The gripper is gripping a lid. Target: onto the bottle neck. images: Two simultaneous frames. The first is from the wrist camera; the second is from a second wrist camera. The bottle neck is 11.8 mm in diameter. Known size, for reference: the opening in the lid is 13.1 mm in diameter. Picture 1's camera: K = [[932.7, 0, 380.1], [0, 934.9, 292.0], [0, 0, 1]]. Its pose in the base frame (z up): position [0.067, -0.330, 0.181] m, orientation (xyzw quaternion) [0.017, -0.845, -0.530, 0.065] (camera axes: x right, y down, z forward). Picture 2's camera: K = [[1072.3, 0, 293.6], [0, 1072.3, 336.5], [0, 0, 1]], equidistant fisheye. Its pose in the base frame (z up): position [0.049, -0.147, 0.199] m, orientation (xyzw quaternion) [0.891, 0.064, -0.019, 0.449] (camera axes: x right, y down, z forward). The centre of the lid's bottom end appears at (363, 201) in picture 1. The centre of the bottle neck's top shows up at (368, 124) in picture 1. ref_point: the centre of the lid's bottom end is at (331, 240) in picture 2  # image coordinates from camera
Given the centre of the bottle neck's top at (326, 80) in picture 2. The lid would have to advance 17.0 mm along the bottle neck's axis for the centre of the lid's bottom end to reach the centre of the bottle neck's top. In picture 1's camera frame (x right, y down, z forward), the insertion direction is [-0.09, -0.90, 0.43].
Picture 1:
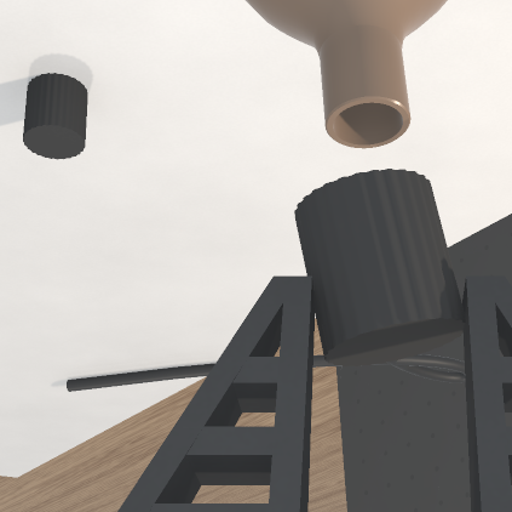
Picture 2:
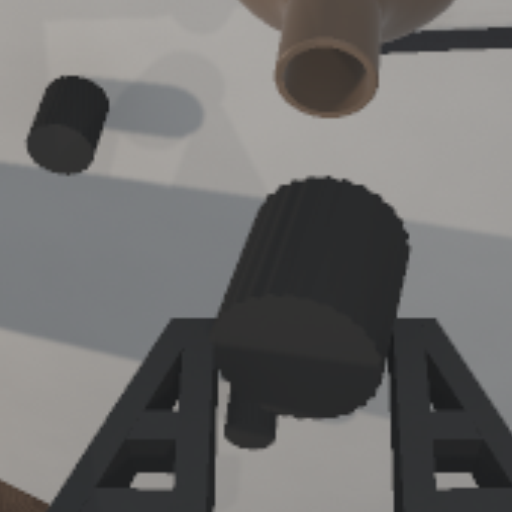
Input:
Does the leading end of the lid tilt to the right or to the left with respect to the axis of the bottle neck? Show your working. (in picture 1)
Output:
Leading end at (363, 201)
10 mm back along its center line: (381, 277)
If it were straight, that would be at (370, 274)
The difference has a component of 10.3 px to the right
At about 8.47 px/mm, that's 10.3 / 8.47 = 1.2 mm
Its rear end leans asin(1.2 / 10) = 7° that way, so its leading end points to the left
Answer: Left
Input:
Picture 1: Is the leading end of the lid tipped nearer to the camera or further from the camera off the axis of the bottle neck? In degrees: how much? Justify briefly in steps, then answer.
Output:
If it were straight, the lid would be seen about 59° from end-on
It's seen about 67° from end-on
Its rear end leans 67 - 59 = 8° further from the camera, so its leading end points nearer to the camera
Answer: Nearer, 8°
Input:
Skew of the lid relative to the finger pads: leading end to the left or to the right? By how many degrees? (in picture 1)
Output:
Left, 13°
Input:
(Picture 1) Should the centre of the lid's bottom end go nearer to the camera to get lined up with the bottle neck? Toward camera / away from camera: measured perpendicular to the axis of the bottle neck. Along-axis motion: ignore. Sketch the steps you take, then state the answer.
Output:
Picture 1: leading end at (363, 201), bottle neck at (368, 124)
Picture 2: leading end at (331, 240), bottle neck at (326, 80)
Let g be the gap along the axis, d the offset away from picture 1's camera, and s the offset to the right in picture 1
s ≈ -1.6 mm
In picture 1 it looks 9.1 mm out along the axis: 0.81 g + 0.58 d = 9.1
In picture 2 it looks 16.9 mm out along the axis: 0.64 g - 0.77 d + 0.08 s = 16.9
Solving: g = 17.0 mm, d = -8.0 mm
Answer: No
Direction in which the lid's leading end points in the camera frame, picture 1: [-0.22, -0.93, 0.30]
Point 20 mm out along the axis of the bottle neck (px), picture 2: (311, 207)
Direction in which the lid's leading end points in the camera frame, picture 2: [0.22, -0.69, 0.69]
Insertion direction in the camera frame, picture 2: [0.09, -0.80, 0.60]
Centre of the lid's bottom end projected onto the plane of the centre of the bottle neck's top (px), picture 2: (341, 133)
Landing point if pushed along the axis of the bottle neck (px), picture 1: (352, 89)
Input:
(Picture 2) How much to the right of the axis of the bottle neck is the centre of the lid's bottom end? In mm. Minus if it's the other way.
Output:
+2.4
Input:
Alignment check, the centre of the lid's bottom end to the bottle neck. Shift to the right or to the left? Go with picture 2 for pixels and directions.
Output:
Left
